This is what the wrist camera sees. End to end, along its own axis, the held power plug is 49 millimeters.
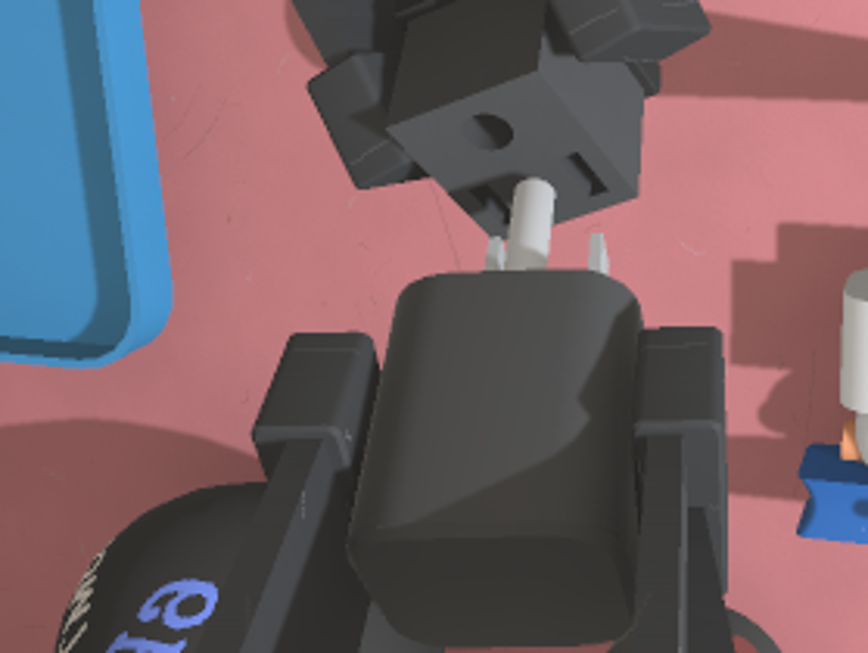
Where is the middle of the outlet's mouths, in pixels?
(515, 164)
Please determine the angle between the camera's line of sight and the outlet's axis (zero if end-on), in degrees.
47.3°
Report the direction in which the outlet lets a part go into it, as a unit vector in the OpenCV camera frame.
[0.01, -0.79, 0.62]
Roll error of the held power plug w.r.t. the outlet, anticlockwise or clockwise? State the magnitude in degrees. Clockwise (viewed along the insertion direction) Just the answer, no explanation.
clockwise, 22.5°
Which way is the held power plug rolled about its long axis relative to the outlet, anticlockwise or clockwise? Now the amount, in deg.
clockwise, 22.5°
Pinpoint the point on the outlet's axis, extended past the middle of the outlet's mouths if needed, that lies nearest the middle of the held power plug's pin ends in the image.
(513, 175)
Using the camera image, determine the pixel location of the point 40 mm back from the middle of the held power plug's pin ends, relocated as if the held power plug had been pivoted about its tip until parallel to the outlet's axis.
(510, 514)
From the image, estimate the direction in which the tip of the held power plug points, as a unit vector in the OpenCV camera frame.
[0.01, -0.78, 0.63]
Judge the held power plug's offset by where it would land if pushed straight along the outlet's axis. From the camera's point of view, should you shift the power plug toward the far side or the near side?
The near side
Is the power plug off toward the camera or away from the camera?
away from the camera
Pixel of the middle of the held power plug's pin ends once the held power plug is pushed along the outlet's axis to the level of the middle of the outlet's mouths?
(544, 211)
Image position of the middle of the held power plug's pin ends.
(543, 222)
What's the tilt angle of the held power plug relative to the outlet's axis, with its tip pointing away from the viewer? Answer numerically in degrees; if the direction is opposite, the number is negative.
0.8
